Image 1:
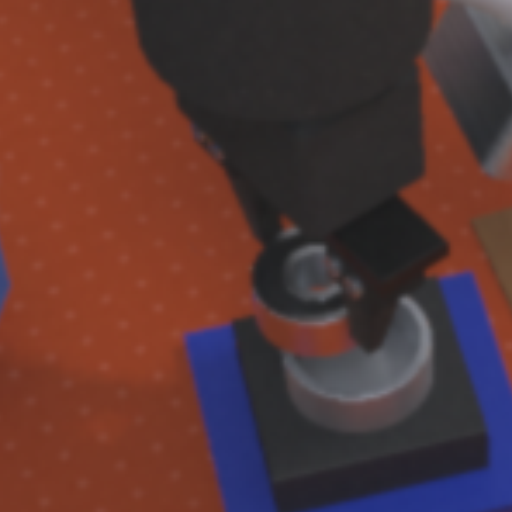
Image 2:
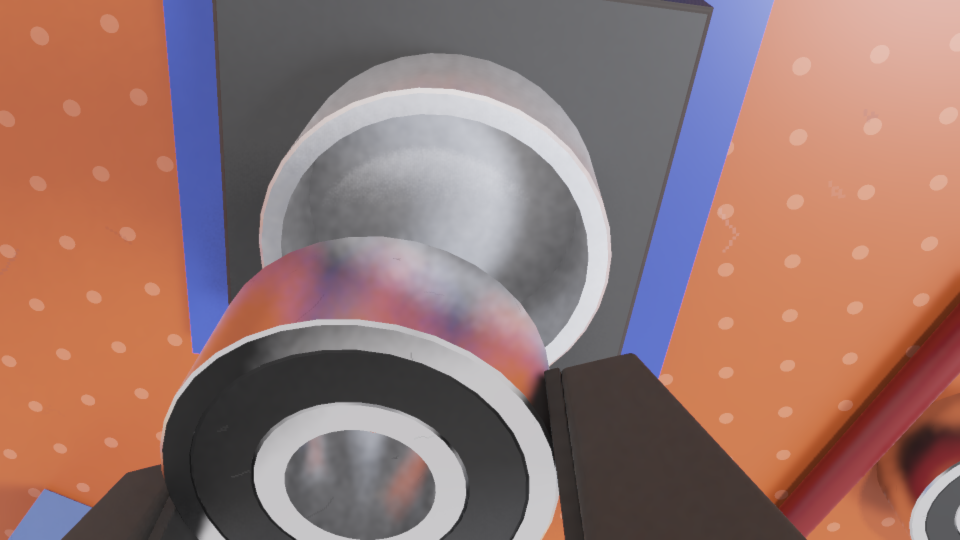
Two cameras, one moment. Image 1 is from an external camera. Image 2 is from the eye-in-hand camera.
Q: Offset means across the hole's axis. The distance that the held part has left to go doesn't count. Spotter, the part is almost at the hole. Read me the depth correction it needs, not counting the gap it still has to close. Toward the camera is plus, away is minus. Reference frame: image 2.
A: +7.8 mm

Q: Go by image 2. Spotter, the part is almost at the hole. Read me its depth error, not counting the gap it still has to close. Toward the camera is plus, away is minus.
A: -7.8 mm

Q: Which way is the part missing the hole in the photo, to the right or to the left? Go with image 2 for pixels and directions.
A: It's missing it to the left.

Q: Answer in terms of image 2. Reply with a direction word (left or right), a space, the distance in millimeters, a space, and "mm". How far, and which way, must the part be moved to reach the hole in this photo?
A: right 2.8 mm

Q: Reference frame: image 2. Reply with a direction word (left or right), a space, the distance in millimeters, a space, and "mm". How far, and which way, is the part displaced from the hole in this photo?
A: left 2.8 mm
